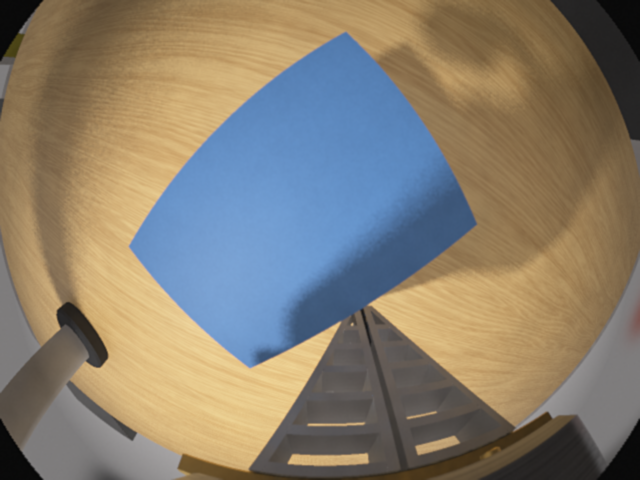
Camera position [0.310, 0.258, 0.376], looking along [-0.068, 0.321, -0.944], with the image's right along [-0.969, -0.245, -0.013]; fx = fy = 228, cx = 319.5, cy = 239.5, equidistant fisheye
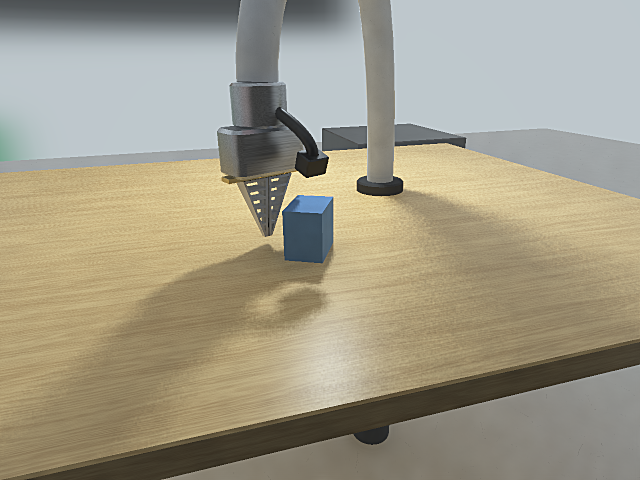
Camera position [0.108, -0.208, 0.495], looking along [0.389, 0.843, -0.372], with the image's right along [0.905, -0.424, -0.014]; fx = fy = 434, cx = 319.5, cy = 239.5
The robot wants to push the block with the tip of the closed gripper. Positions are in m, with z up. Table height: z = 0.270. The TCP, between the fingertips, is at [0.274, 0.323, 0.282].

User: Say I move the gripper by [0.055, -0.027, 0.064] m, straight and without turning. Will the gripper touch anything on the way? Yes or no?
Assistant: Yes

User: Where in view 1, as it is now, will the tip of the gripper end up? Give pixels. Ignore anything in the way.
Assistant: [192, 334]
